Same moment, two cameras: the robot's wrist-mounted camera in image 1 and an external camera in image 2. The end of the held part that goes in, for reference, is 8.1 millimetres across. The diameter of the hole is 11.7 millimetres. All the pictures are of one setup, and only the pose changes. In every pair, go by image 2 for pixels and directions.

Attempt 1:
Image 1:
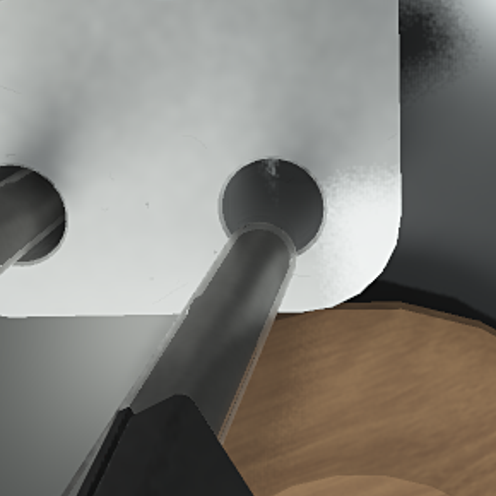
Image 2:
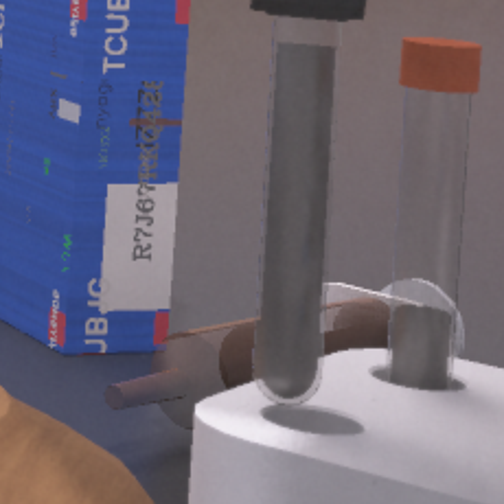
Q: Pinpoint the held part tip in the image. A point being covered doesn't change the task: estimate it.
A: (285, 404)
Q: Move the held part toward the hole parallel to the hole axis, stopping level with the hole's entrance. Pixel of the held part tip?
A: (284, 409)

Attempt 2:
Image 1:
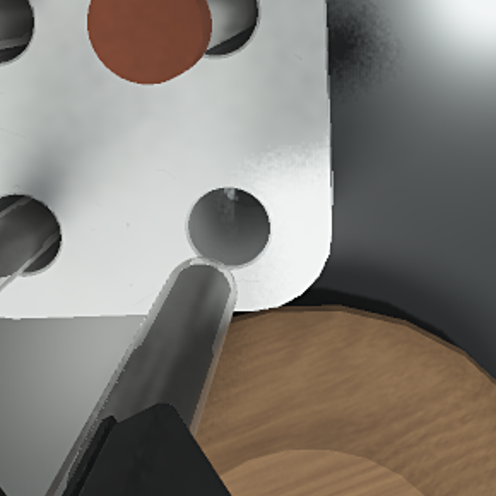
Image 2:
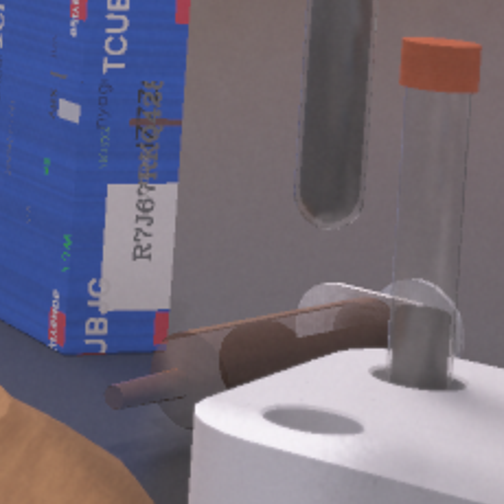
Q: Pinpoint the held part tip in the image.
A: (326, 228)
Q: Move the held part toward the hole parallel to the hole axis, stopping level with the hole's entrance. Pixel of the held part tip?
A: (313, 419)
